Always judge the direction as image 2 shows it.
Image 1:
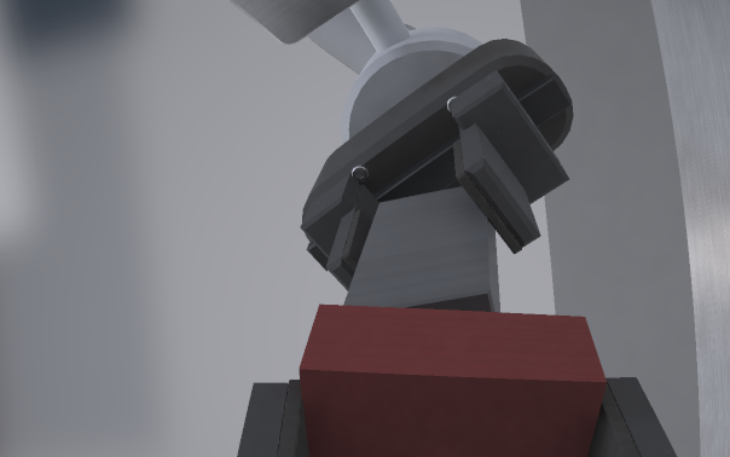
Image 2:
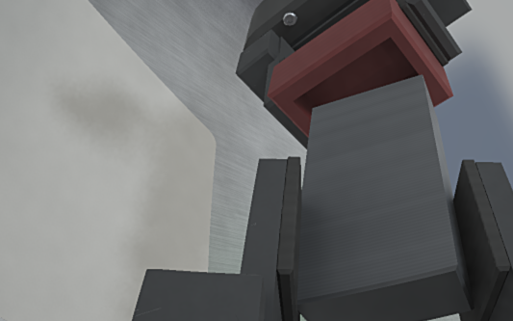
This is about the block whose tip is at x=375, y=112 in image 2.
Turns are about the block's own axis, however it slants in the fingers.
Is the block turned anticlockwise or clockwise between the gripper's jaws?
anticlockwise
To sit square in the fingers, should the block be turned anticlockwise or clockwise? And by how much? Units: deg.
24° clockwise
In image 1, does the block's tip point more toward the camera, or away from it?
toward
